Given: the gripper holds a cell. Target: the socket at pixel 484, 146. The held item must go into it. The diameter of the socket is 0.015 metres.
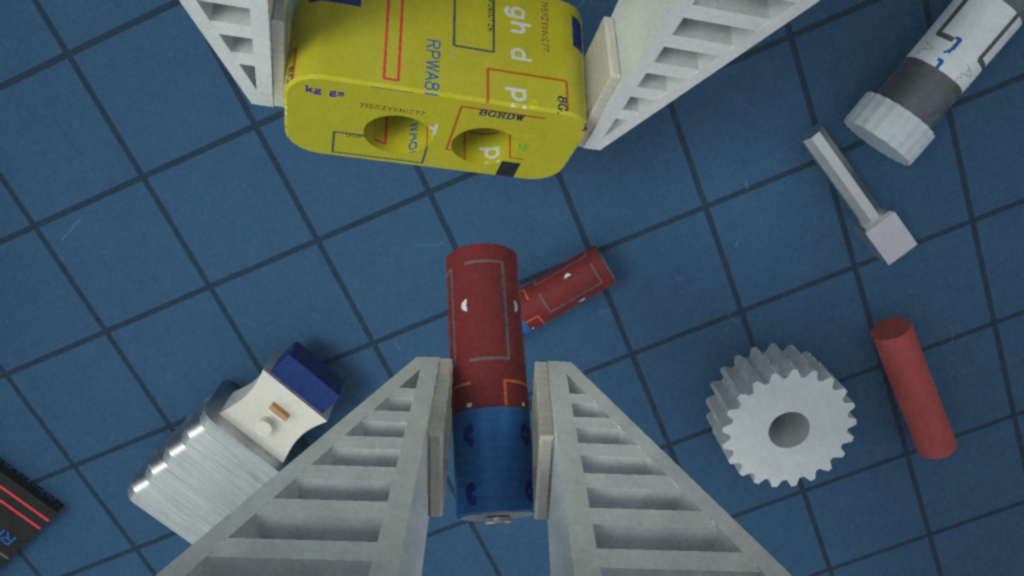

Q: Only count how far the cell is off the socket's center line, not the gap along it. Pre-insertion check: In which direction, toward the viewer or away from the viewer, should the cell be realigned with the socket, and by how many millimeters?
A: Away from the viewer, 7.4 mm
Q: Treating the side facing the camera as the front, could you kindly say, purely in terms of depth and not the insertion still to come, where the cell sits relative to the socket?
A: In front of it
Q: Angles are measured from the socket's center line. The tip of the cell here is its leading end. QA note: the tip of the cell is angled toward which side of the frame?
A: Left
